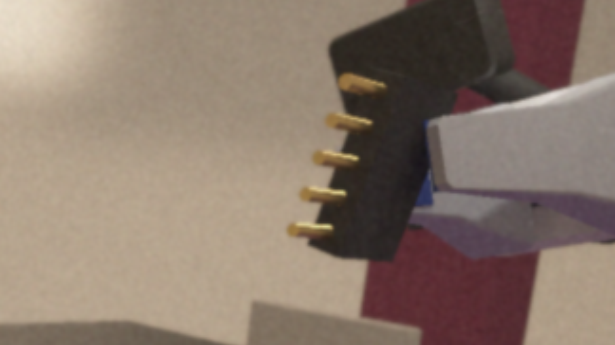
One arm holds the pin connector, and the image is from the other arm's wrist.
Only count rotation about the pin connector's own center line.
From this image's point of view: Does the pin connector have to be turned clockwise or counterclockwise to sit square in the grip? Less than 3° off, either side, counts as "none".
counterclockwise
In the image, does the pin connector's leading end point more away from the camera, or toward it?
toward
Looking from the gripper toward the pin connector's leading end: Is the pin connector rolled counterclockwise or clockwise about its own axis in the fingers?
counterclockwise
